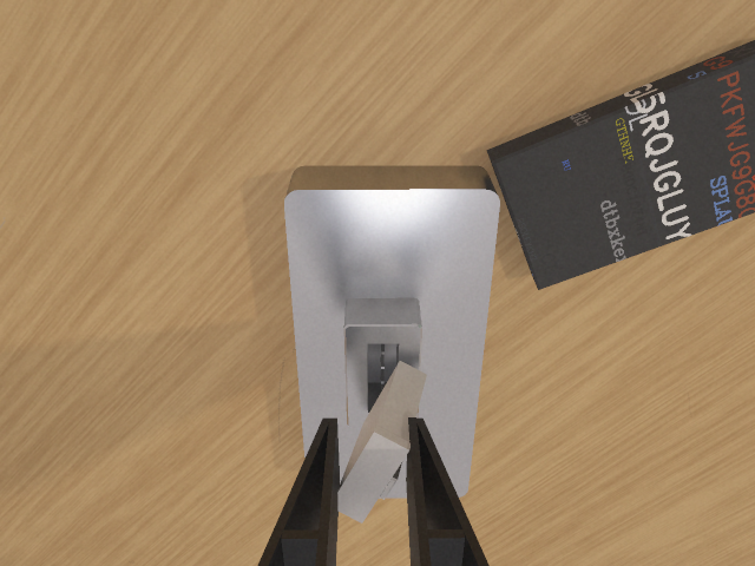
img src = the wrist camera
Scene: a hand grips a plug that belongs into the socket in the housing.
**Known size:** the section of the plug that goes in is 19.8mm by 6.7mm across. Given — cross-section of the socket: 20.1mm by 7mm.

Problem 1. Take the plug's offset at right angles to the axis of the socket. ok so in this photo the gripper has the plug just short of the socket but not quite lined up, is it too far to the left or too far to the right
too far to the right
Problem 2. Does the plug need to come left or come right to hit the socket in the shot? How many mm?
Left, 2.5 mm
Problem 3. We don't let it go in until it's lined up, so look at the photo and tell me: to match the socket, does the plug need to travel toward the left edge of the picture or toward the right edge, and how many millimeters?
Toward the left edge, 2.5 mm
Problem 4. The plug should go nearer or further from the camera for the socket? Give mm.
Nearer, 3.3 mm.
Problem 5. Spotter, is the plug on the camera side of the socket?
No
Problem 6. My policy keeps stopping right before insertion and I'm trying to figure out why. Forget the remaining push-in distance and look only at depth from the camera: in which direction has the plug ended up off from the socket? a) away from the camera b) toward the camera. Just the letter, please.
a
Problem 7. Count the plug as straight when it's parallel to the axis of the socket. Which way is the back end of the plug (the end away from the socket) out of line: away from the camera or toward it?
Toward it
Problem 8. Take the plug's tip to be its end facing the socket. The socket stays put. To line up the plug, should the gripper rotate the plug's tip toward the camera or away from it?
Rotate the tip 7° toward the camera.
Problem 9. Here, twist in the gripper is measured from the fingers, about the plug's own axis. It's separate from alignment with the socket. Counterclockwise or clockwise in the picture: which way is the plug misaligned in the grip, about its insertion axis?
clockwise
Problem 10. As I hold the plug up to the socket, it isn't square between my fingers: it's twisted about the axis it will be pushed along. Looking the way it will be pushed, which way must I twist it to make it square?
Counterclockwise
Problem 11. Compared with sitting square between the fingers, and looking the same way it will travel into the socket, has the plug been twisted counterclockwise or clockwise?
clockwise
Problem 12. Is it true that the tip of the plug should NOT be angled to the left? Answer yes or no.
no
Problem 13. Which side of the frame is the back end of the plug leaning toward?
Left
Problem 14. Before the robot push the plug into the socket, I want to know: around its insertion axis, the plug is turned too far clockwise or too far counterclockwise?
Too far clockwise
